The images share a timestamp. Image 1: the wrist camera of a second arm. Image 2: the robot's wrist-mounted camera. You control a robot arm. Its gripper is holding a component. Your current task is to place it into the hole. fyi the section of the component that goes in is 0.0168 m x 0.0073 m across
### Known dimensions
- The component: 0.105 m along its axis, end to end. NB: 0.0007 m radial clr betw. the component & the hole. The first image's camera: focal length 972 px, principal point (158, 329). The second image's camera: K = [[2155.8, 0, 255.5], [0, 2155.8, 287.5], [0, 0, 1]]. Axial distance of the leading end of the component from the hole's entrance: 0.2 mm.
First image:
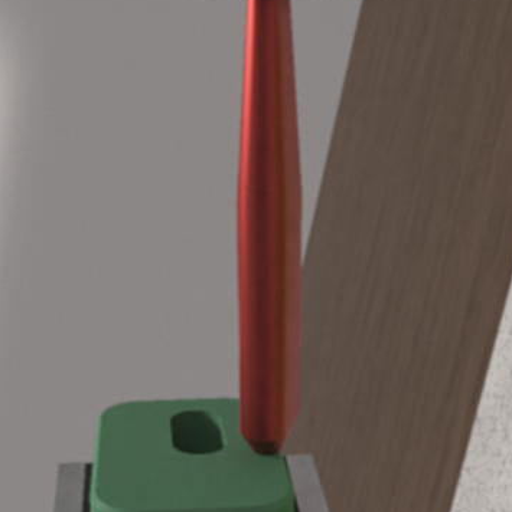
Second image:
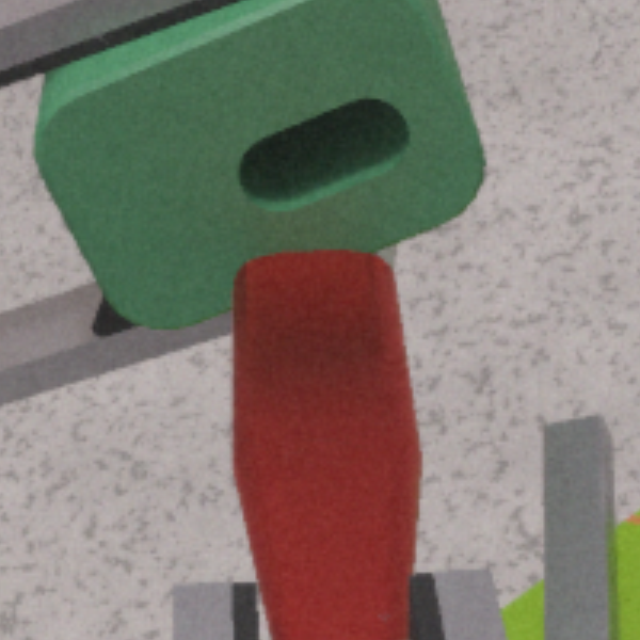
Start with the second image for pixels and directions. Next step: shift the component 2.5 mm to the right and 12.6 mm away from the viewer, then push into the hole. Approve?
Not yet. That move goes the wrong way. Roll the component 21° anticlockwise, as seen from its back end. Shift the component 2.5 mm to the right and 12.6 mm toward the viewer. Then slide it straight in.
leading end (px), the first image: (271, 442)
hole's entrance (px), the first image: (197, 431)
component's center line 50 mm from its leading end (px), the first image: (269, 122)
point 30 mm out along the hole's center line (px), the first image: (194, 252)
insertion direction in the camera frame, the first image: [0.03, 0.95, 0.30]
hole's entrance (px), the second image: (323, 155)
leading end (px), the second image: (313, 269)
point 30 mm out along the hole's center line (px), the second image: (341, 287)
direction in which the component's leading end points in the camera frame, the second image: [-0.01, -0.44, 0.90]
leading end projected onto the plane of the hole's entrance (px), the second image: (313, 268)
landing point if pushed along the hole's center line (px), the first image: (271, 443)

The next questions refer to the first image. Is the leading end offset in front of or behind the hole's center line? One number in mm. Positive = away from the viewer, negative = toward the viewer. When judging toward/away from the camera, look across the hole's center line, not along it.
-4.8
